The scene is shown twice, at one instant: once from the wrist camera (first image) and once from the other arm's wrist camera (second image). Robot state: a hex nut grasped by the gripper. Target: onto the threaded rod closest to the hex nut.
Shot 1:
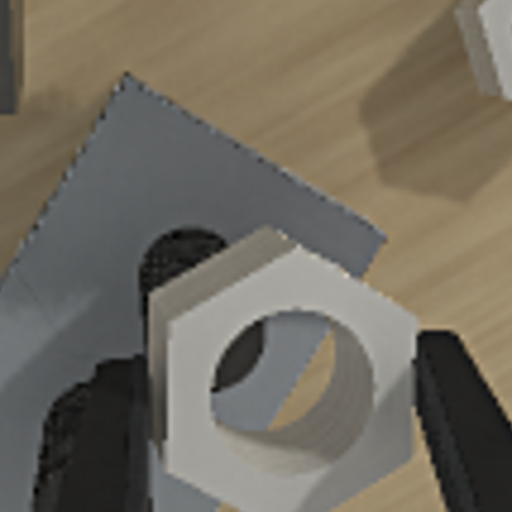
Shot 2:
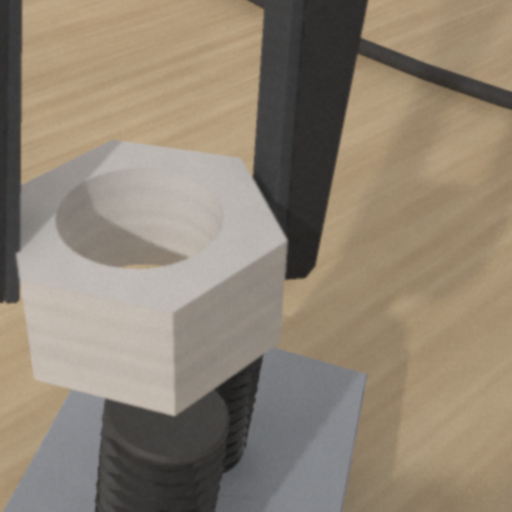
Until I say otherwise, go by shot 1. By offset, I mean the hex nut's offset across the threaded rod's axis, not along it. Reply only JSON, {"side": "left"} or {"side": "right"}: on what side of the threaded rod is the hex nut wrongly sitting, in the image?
{"side": "right"}
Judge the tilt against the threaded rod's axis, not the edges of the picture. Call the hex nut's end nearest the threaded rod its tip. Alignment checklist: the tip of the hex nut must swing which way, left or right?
right
